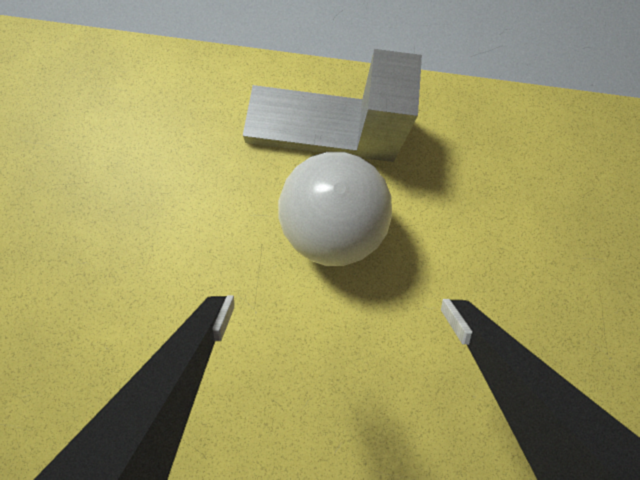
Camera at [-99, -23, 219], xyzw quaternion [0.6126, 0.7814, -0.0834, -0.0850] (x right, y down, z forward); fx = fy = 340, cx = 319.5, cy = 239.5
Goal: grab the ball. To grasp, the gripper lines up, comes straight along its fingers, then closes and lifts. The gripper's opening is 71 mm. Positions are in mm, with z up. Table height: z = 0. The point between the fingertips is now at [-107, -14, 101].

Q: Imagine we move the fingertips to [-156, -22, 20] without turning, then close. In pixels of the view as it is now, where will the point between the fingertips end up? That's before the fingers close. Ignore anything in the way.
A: [333, 227]

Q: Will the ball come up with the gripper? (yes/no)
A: yes
